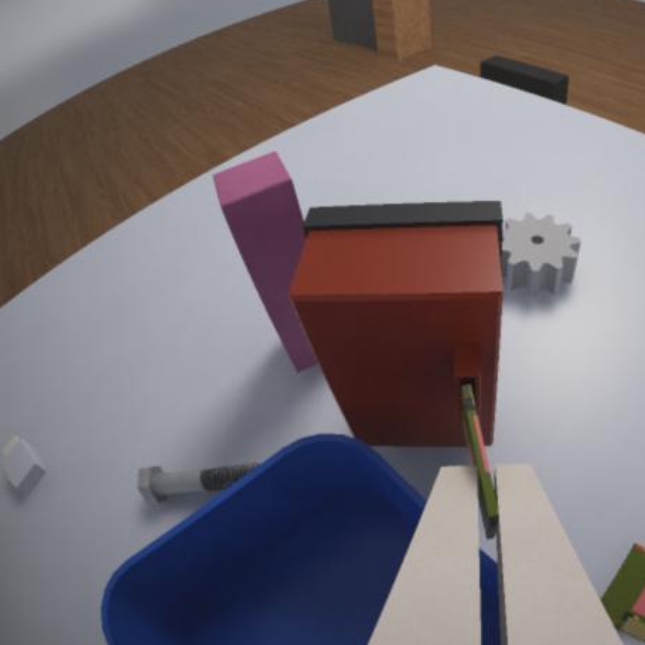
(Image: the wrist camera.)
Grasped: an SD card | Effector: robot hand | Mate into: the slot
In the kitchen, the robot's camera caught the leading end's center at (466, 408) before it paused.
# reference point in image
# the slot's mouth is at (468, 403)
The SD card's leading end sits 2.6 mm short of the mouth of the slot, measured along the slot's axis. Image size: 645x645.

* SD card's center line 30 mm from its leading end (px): (490, 520)
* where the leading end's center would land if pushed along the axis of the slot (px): (466, 399)
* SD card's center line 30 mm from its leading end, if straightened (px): (468, 522)
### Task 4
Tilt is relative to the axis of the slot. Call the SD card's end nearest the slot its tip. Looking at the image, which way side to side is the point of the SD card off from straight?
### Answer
Left
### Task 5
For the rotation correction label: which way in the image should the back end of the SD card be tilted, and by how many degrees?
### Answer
Left, 10°
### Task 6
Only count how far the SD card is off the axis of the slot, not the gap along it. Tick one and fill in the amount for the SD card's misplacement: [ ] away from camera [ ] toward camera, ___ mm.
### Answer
Toward camera, 2.5 mm
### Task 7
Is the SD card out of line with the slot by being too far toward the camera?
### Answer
Yes
